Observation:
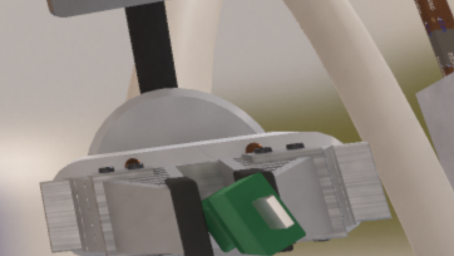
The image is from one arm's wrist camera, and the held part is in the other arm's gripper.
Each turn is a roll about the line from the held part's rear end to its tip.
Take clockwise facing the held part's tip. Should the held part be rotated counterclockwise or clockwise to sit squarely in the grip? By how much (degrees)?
Clockwise, 23 degrees

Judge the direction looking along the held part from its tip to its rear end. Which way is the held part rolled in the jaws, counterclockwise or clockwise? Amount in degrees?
Counterclockwise, 23 degrees

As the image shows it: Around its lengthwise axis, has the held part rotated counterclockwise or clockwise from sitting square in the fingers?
Counterclockwise
